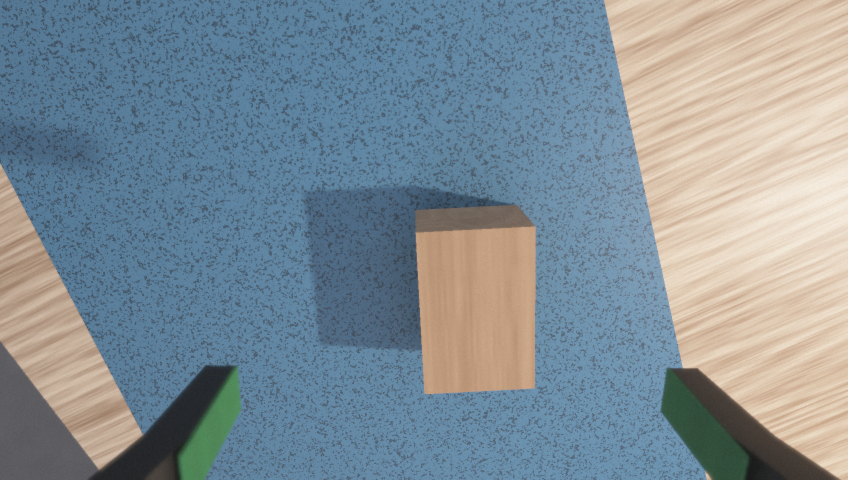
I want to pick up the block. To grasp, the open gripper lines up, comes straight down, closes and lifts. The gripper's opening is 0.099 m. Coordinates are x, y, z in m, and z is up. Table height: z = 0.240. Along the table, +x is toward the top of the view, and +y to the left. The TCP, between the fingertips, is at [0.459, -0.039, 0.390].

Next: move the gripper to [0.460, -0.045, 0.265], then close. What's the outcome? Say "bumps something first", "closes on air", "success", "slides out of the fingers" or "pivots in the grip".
success

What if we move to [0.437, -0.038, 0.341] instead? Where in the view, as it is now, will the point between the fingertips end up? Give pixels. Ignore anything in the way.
[438, 370]

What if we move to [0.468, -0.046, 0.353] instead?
[471, 296]

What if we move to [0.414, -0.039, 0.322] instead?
[439, 400]
